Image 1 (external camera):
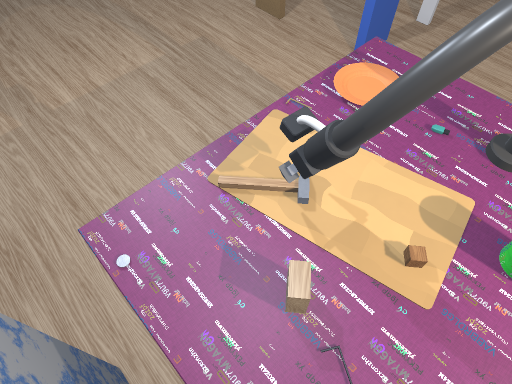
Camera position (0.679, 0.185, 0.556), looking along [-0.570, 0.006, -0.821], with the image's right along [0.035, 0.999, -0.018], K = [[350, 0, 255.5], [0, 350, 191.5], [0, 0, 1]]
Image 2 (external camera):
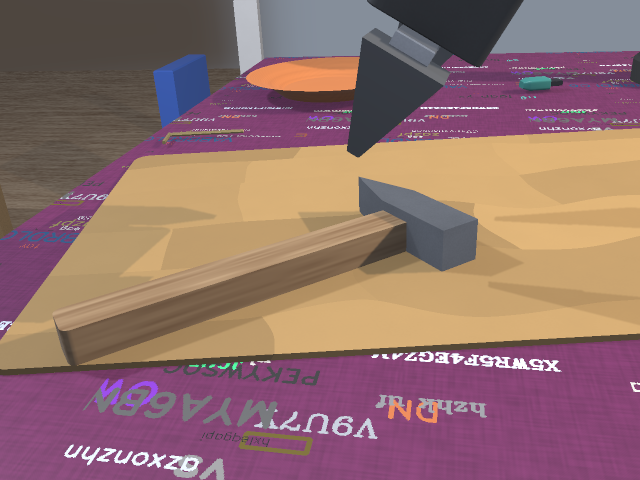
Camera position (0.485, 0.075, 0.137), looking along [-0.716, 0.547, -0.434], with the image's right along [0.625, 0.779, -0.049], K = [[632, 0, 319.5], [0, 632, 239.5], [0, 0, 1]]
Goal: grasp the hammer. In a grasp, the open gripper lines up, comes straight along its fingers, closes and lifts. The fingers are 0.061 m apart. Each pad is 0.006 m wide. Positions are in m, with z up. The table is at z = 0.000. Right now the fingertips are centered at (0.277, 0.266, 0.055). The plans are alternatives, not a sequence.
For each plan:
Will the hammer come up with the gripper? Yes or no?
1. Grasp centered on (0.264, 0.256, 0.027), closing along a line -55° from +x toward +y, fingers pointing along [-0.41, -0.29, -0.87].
No
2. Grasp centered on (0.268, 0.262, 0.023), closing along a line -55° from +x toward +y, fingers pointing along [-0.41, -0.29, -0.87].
No
